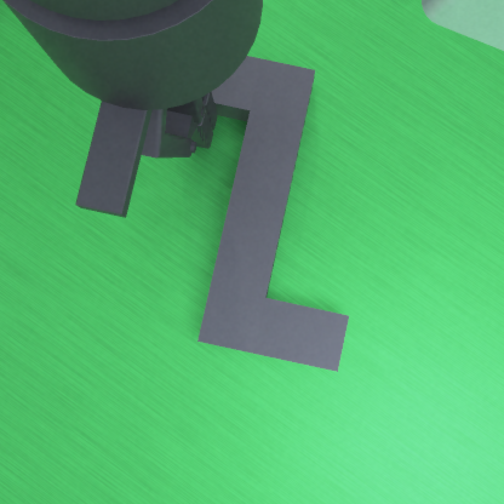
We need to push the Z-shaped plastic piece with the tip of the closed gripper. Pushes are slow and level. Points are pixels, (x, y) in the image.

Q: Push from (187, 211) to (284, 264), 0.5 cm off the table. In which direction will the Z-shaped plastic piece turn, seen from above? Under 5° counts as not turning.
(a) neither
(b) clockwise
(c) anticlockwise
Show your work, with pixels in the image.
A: In the image, it goes mostly right.
The center of mass is at (258, 206).
The push's line passes below the center of mass.
Pushing right, below the center of mass, turns it counterclockwise.
Answer: c
